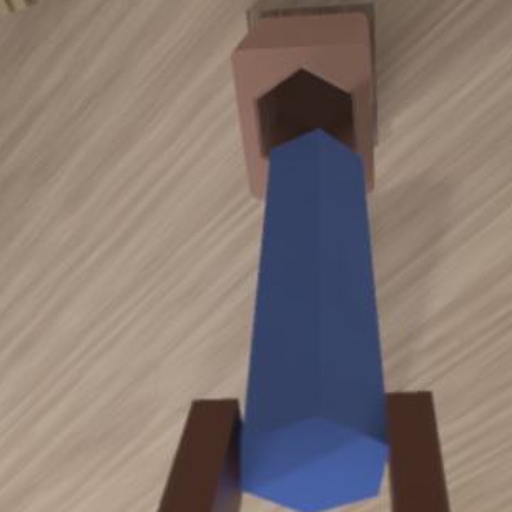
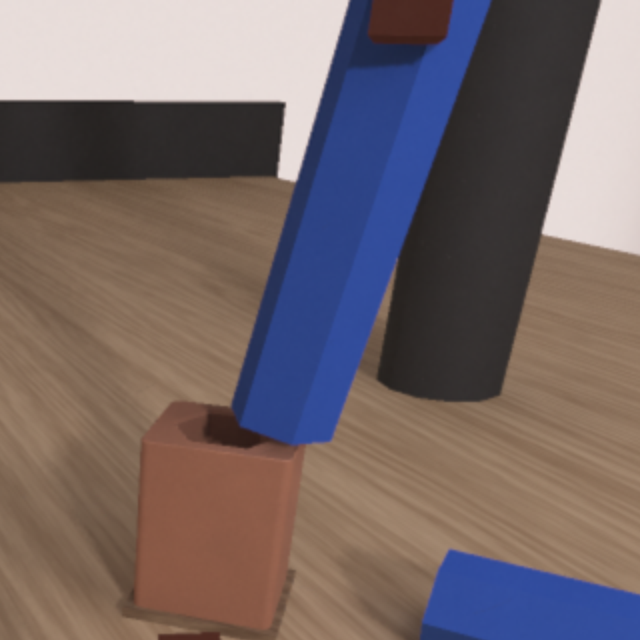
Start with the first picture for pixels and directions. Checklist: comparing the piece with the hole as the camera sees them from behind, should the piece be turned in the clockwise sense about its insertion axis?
No

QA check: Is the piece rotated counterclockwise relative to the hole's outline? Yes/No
No

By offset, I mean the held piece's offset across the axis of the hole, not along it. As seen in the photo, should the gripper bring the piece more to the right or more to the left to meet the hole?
It should bring it more to the left.

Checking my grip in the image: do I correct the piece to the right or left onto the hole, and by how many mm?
Left, 5.2 mm

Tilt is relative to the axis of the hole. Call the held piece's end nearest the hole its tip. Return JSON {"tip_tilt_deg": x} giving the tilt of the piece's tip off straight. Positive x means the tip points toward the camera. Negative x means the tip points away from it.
{"tip_tilt_deg": 9}

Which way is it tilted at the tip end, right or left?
left

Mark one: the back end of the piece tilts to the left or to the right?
right

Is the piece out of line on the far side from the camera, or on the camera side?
On the far side from the camera, 14.3 mm.

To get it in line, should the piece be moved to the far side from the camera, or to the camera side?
To the camera side, 14.3 mm.
